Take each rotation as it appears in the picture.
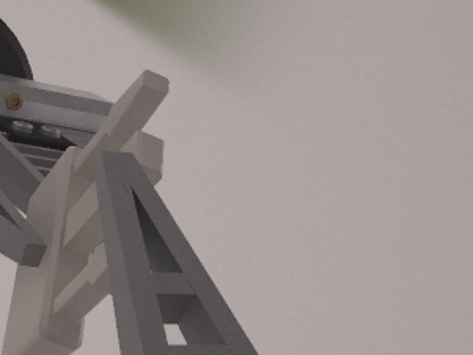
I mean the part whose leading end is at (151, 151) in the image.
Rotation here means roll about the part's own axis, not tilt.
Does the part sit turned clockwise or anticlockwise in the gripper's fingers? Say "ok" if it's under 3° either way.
clockwise
